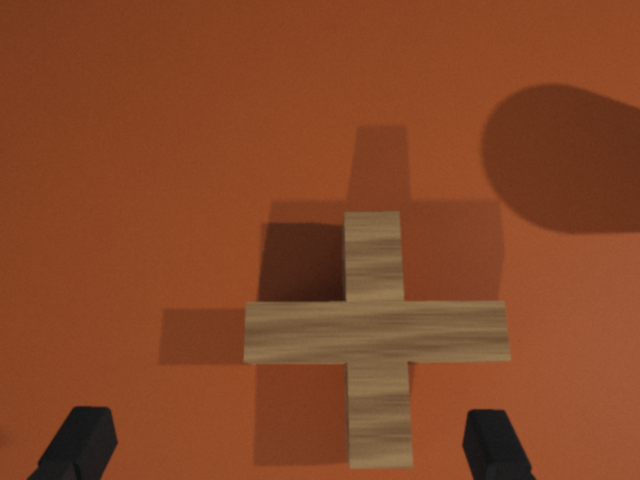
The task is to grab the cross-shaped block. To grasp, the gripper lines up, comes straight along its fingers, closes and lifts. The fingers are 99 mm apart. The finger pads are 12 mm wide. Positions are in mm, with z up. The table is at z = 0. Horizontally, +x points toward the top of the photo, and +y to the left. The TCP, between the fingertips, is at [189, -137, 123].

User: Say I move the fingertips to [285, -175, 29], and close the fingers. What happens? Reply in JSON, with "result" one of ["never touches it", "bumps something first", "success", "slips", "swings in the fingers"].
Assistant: {"result": "success"}

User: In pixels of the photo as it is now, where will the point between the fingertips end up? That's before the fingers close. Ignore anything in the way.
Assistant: [375, 216]

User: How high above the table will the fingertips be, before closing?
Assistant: 29 mm
